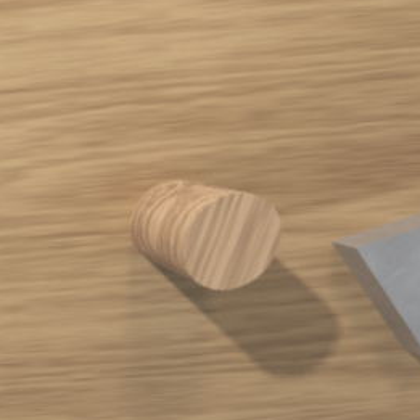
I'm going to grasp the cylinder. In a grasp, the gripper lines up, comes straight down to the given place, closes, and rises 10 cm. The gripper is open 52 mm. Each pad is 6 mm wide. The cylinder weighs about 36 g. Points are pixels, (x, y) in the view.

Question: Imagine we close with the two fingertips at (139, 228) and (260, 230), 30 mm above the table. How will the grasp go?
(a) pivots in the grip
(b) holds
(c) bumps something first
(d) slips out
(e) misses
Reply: b
